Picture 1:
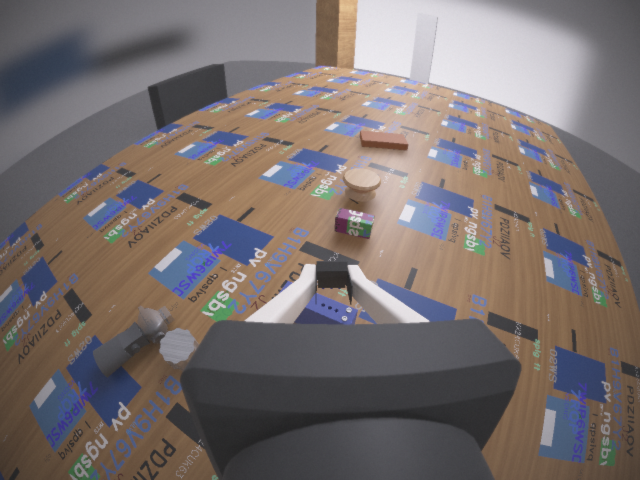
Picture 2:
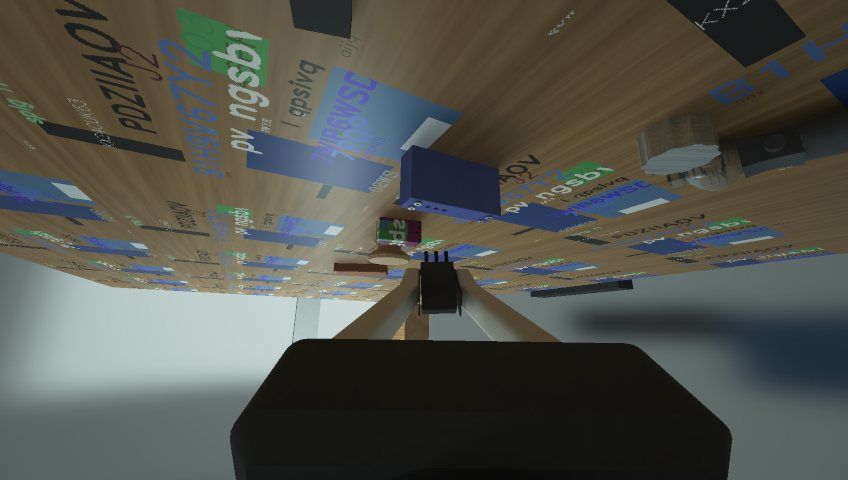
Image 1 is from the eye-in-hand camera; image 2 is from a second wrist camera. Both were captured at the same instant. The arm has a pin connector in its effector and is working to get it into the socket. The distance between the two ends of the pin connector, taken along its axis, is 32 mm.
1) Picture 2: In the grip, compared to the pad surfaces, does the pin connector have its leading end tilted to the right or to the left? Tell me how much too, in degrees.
2 degrees left

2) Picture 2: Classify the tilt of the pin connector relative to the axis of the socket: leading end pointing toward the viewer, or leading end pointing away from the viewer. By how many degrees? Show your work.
If it were straight, the pin connector would be seen about 77° from end-on
It's seen about 61° from end-on
Its back end leans 77 - 61 = 16° toward the viewer, so its leading end points away from the viewer
Answer: 16 degrees away

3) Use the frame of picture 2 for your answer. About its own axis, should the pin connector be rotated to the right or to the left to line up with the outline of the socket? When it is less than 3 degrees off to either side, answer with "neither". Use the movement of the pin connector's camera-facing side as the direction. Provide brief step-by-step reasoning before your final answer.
Across its leading end, its midline runs from (424, 252) to (447, 251)
Matched to the socket, that would run from (425, 249) to (446, 254)
So it's rolled about 26° to the left
Answer: Right

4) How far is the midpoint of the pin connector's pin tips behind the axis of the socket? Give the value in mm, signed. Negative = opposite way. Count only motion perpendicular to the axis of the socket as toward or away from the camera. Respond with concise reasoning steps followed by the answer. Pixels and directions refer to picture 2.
Picture 2: leading end at (436, 251), socket at (436, 208)
Picture 1: leading end at (331, 287), socket at (329, 307)
Let g be the gap along the axis, d the offset away from picture 2's camera, and s the offset to the right in picture 2
s ≈ 0.0 mm
In picture 2 it looks 22.0 mm out along the axis: 0.94 g + 0.35 d = 22.0
In picture 1 it looks 12.6 mm out along the axis: 0.54 g + 0.84 d - 0.11 s = 12.6
Solving: g = 23.4 mm, d = -0.1 mm
Answer: -0.1

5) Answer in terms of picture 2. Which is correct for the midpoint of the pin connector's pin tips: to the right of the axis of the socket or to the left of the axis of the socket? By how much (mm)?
0.0 mm

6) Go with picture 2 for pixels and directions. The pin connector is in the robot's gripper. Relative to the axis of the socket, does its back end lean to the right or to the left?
Right

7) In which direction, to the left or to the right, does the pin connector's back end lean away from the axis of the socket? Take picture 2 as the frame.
Right
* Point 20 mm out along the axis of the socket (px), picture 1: (331, 290)
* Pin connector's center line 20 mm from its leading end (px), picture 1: (331, 275)
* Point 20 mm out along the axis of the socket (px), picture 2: (436, 245)
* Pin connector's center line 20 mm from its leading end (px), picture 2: (437, 288)
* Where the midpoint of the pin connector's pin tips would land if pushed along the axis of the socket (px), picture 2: (436, 208)
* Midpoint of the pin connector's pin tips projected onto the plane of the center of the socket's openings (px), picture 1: (329, 307)
